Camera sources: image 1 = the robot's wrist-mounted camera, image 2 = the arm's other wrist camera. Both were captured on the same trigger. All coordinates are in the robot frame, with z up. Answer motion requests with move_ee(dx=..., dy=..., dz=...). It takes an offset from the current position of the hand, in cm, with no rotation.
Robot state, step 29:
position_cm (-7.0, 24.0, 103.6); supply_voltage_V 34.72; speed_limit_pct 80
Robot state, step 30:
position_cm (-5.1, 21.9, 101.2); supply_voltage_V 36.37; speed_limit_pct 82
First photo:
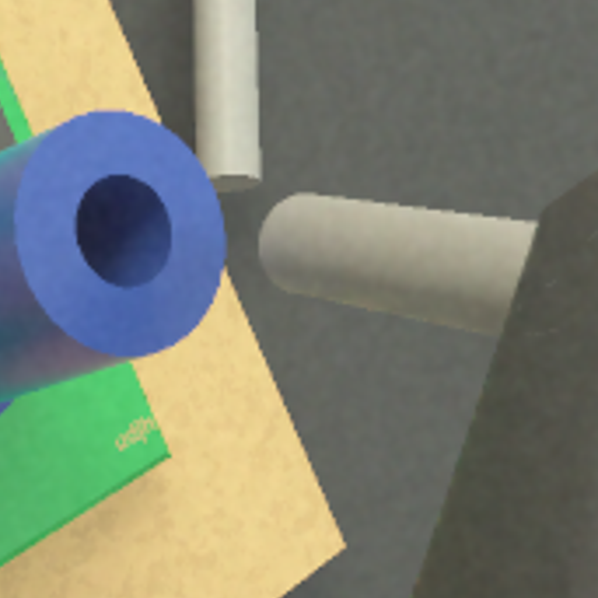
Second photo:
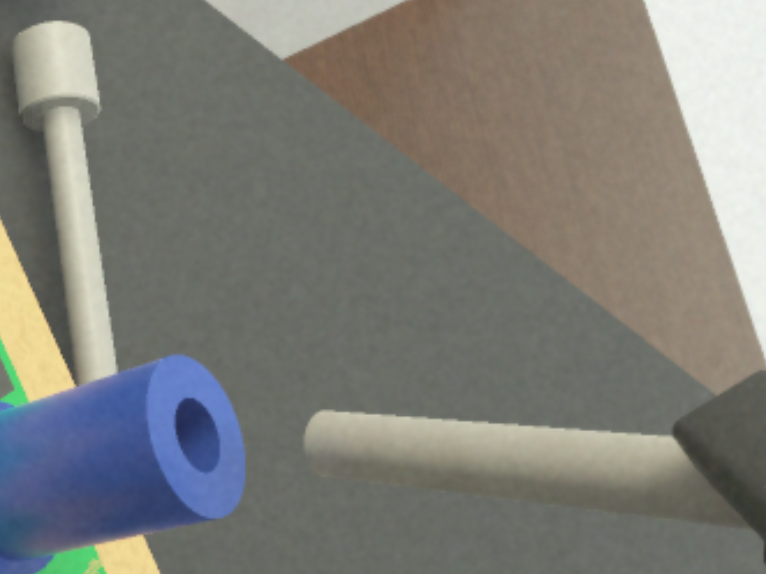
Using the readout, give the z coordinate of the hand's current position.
101.2
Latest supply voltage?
36.37 V
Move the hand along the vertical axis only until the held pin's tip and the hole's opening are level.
move_ee(dx=0.0, dy=0.0, dz=-1.2)
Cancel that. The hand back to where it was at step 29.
move_ee(dx=-1.9, dy=2.1, dz=2.4)
